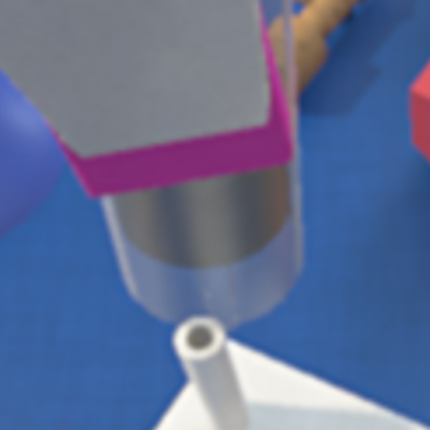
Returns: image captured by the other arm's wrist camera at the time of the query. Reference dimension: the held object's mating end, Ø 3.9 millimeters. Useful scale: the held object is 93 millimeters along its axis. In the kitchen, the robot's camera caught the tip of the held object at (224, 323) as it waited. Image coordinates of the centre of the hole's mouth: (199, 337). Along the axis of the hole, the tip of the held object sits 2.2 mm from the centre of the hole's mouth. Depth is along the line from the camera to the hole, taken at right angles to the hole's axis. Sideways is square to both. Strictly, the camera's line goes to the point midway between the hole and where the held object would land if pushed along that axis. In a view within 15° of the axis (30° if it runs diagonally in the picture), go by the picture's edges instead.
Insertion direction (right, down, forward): [0.05, 0.52, 0.85]
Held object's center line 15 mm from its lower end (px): (213, 256)
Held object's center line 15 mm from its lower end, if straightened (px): (202, 260)
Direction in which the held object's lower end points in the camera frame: [-0.04, 0.55, 0.83]
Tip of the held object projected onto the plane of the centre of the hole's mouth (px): (227, 332)
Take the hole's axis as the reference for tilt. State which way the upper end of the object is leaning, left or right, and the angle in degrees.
Right, 5.5 degrees
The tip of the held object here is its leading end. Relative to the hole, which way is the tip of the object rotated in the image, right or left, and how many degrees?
Left, 5.5 degrees
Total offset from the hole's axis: 4.0 mm
